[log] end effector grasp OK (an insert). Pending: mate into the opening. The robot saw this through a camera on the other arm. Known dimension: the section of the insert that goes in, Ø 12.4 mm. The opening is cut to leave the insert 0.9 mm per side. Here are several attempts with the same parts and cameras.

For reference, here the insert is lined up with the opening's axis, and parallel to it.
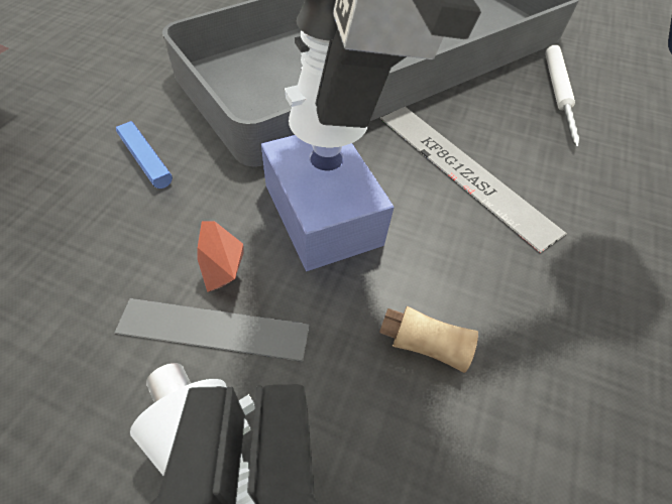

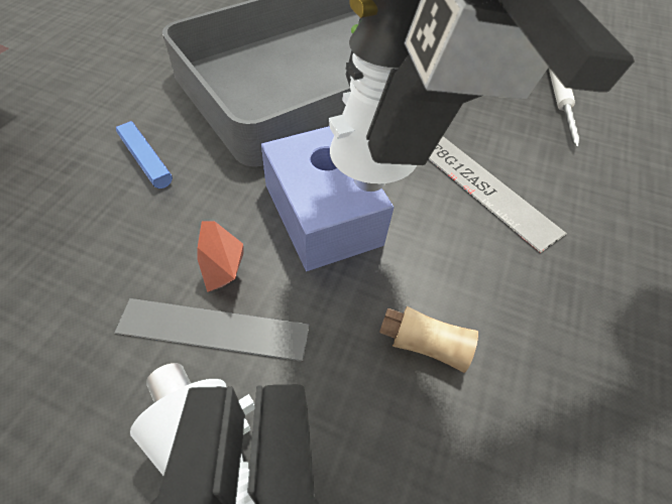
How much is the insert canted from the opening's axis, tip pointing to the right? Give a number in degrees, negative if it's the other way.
0
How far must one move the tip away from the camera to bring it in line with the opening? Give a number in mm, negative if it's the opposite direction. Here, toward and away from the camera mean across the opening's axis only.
22.6
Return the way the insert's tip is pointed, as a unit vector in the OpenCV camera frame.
[-0.02, 0.57, 0.82]
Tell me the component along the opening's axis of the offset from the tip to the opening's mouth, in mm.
11.7 mm

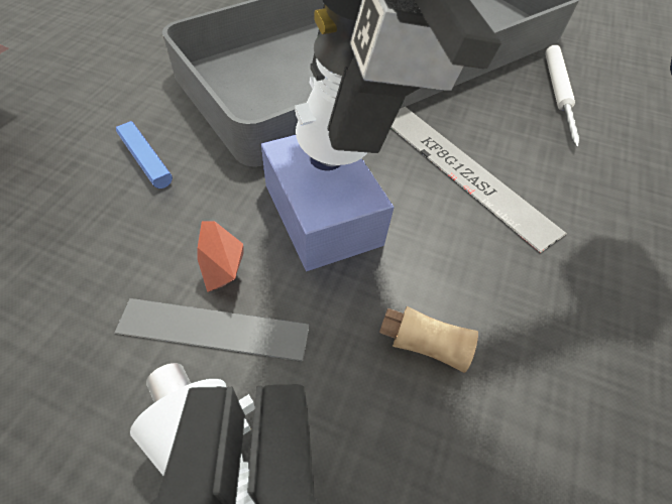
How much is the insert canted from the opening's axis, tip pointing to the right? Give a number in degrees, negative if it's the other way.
-5
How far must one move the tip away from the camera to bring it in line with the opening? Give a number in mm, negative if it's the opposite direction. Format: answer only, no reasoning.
-0.4
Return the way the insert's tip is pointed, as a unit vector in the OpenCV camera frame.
[-0.09, 0.42, 0.90]
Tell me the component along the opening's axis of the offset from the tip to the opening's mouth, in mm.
1.3 mm

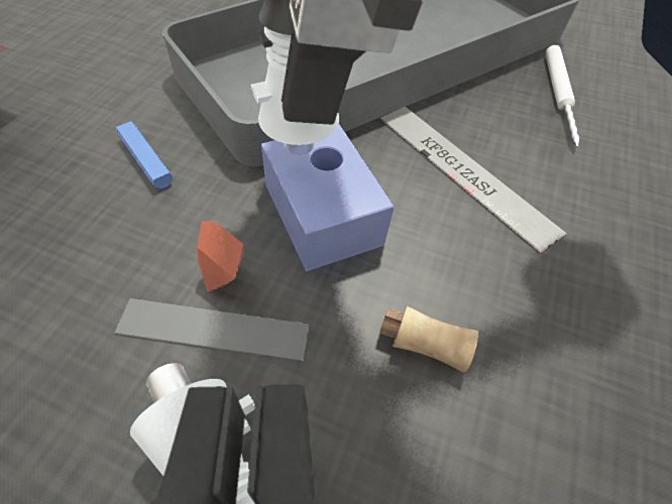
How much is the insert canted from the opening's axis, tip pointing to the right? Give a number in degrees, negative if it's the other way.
0
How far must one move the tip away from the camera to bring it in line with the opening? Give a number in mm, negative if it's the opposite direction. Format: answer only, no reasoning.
1.3
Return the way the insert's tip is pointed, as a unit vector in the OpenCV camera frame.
[-0.02, 0.56, 0.83]
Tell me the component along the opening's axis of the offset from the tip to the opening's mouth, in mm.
8.0 mm

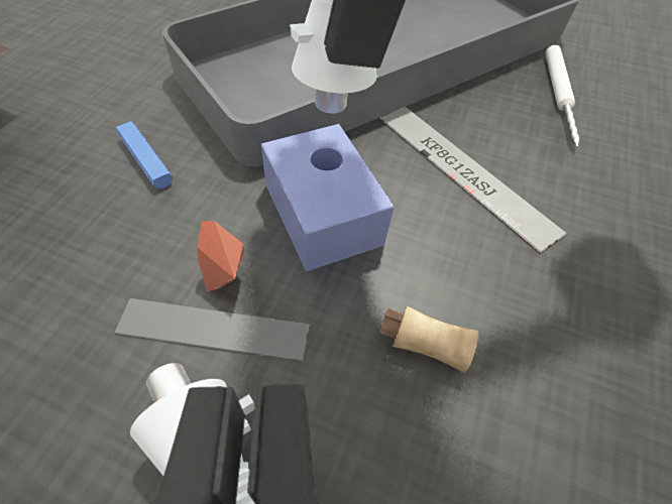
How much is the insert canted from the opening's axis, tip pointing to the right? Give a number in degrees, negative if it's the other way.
-3
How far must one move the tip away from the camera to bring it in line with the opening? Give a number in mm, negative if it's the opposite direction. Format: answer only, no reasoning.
-4.0
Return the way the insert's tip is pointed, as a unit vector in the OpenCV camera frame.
[-0.08, 0.64, 0.77]
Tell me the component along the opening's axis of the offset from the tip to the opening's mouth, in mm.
23.8 mm

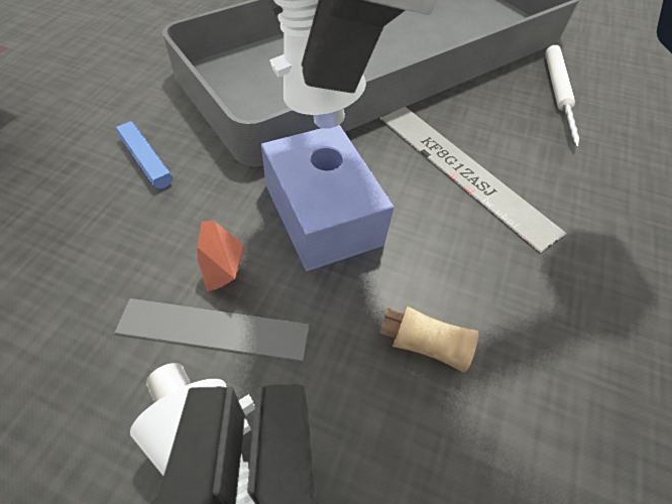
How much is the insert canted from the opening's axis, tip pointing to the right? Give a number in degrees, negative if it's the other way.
11
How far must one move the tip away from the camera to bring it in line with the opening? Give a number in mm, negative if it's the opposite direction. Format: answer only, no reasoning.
-2.9
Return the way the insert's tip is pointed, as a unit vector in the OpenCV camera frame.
[0.18, 0.57, 0.80]
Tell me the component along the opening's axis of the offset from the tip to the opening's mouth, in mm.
18.0 mm

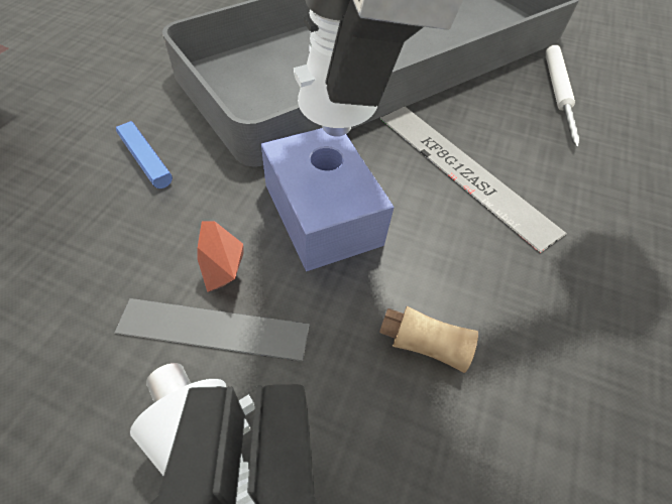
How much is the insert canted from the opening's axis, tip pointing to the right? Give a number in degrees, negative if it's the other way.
1
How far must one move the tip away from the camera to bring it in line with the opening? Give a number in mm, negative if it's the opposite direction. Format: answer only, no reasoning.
-6.7
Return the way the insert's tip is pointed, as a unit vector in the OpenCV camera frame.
[0.00, 0.49, 0.87]
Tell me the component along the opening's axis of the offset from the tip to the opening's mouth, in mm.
11.6 mm

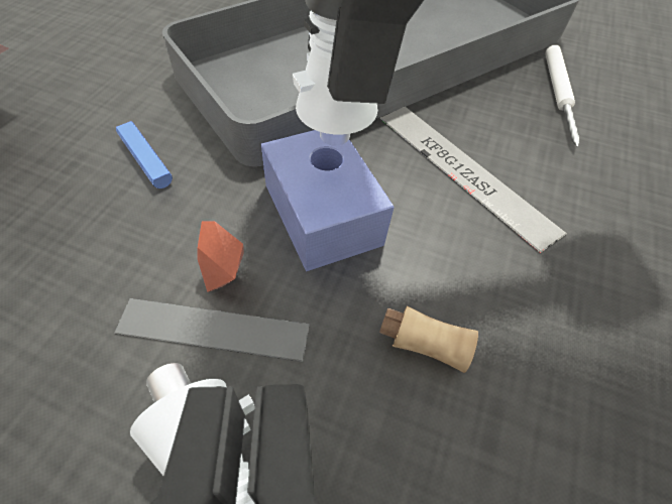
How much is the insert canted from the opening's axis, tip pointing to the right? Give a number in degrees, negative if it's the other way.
0
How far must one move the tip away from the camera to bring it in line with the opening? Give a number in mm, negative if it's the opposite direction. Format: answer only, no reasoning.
-0.3
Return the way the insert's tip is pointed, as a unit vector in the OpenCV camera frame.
[-0.02, 0.56, 0.83]
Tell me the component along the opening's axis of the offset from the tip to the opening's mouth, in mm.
11.9 mm
